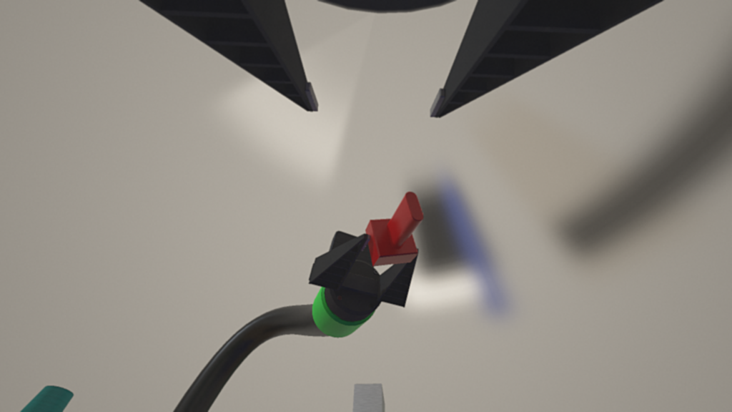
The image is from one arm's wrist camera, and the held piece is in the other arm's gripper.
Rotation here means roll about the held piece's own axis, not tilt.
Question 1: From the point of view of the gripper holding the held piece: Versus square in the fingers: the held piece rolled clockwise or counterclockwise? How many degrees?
20 deg clockwise
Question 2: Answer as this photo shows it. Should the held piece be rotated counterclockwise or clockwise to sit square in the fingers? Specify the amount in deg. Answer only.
20 deg clockwise
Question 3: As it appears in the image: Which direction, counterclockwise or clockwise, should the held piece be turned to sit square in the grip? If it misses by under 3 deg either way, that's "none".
clockwise
